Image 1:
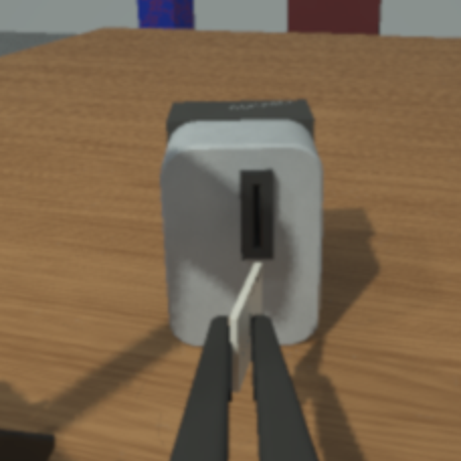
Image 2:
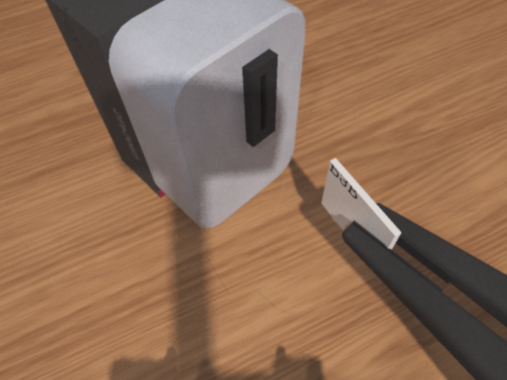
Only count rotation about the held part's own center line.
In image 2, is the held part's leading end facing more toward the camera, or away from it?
away

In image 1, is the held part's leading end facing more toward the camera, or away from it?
away
